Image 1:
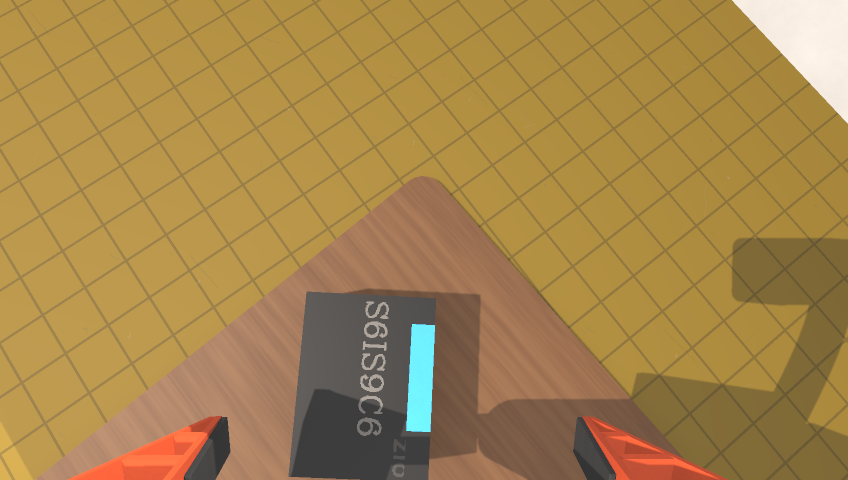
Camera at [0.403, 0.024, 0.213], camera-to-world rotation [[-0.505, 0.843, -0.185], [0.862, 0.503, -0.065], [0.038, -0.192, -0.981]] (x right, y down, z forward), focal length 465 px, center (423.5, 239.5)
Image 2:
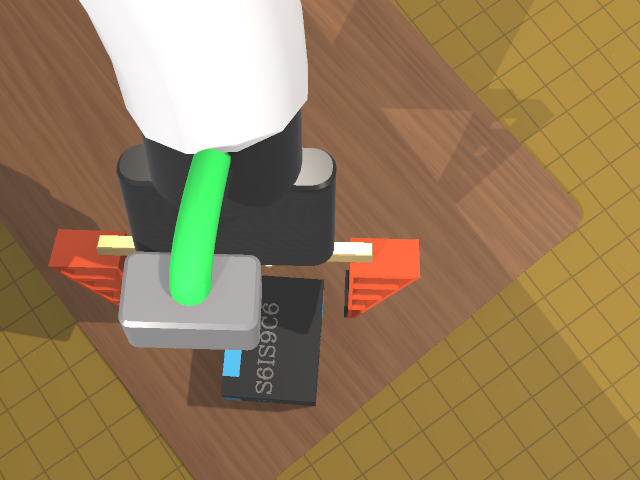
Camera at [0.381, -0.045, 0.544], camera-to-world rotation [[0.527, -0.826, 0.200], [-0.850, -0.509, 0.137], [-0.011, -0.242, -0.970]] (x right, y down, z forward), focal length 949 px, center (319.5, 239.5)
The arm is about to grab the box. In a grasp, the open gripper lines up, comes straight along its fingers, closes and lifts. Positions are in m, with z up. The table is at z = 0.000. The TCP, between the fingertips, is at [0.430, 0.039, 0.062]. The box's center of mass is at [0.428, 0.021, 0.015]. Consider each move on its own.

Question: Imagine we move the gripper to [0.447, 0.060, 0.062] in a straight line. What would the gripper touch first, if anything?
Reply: Nothing

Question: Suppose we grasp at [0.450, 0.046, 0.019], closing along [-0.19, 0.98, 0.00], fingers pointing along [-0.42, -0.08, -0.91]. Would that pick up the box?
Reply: No

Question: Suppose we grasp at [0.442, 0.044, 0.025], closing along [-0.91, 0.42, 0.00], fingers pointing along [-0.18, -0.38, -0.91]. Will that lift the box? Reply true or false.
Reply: false
